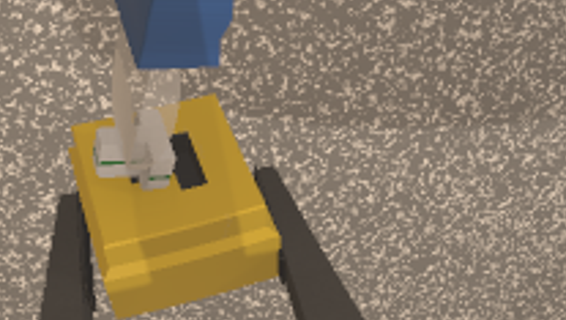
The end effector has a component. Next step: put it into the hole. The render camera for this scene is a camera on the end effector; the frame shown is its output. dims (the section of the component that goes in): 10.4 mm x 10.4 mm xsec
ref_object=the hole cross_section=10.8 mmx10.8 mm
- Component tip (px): (126, 169)
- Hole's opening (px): (162, 165)
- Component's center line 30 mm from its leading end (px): (156, 29)
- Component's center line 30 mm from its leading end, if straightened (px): (99, 38)
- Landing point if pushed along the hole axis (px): (127, 173)

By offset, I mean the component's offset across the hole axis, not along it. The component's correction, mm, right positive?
5.8 mm

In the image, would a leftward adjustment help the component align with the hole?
No

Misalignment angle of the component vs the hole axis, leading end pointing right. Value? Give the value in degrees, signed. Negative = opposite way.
-14.7
